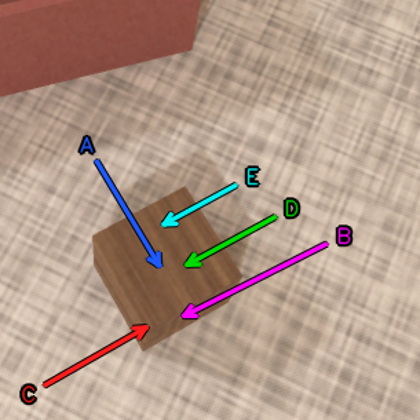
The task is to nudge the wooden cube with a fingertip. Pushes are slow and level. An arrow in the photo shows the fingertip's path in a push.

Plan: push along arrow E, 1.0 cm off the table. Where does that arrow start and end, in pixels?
From [235, 185] to [164, 224]

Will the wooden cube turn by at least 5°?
Yes
